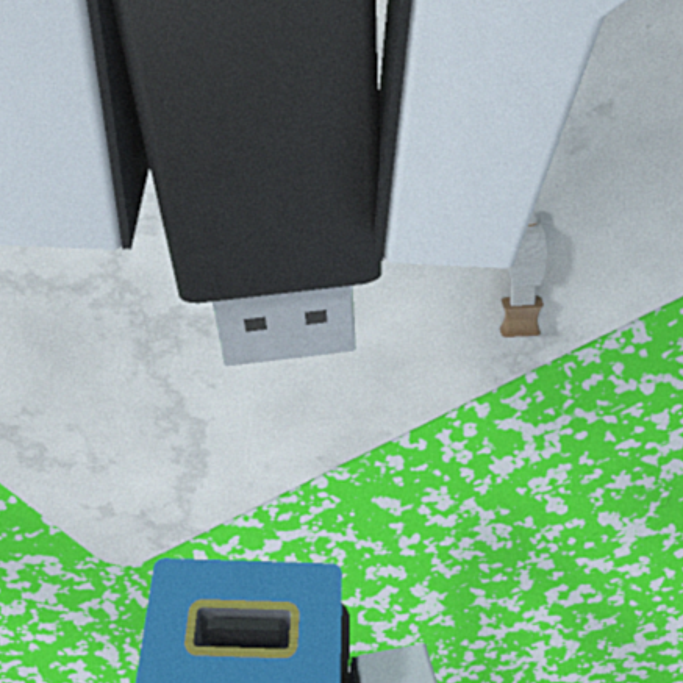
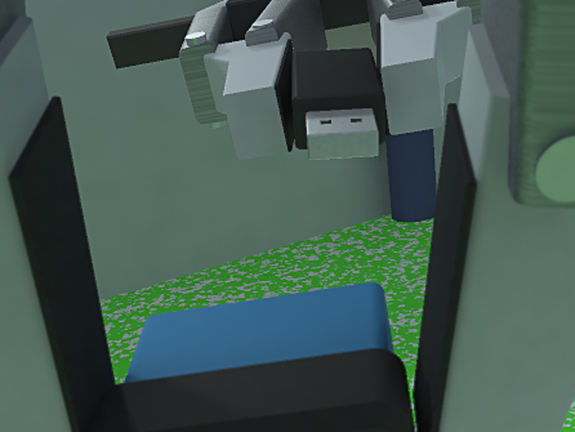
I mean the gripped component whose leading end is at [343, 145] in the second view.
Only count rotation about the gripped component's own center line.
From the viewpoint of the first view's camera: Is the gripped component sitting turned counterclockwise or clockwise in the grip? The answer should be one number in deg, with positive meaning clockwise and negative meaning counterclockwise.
-8
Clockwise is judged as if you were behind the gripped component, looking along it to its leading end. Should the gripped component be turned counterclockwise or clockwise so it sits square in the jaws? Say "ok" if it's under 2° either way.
clockwise
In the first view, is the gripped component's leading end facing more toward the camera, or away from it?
away
